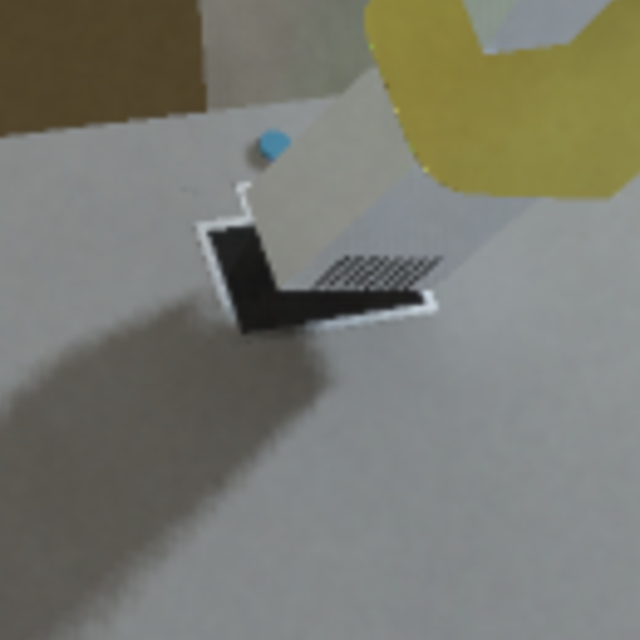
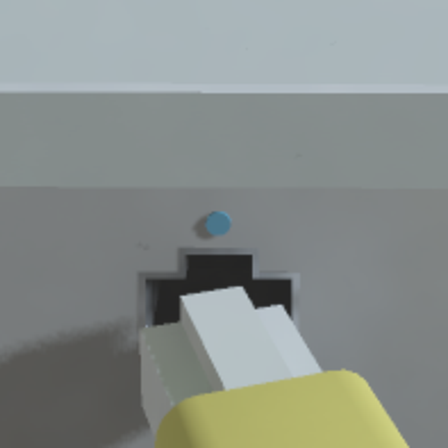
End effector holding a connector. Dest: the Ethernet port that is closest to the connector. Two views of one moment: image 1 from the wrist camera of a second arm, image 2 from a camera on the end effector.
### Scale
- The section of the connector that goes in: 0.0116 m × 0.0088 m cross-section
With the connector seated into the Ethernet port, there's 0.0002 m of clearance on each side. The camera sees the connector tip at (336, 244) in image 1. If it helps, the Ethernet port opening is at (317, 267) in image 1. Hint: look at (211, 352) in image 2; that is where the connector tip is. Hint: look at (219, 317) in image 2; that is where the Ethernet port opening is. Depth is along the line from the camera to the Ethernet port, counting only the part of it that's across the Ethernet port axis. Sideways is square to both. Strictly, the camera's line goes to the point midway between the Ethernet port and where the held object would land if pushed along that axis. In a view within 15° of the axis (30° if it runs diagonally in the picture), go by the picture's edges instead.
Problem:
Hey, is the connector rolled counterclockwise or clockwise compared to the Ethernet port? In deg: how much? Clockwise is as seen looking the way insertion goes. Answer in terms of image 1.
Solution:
0.5° counterclockwise
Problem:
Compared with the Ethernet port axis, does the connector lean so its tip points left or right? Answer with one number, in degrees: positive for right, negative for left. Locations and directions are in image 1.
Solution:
-12.4
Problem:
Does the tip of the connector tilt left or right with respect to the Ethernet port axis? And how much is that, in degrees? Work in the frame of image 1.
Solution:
12.4° left
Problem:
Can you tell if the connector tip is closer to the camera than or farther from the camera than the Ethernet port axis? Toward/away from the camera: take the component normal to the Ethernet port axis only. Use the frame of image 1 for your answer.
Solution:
Closer
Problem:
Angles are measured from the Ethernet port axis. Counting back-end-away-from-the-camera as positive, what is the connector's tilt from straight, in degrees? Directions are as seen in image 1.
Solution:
13.2 degrees
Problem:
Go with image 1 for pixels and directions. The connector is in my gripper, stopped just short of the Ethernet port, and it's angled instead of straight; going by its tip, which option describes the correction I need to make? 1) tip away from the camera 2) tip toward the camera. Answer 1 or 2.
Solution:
1
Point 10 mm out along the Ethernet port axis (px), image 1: (369, 182)
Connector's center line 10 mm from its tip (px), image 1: (436, 152)
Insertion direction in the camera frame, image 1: [-0.37, 0.54, 0.76]
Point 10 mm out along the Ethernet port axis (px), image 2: (211, 385)
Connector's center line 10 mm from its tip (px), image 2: (245, 421)
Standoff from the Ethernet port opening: 4.2 mm
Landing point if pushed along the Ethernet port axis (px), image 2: (214, 325)
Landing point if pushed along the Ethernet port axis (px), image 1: (315, 278)
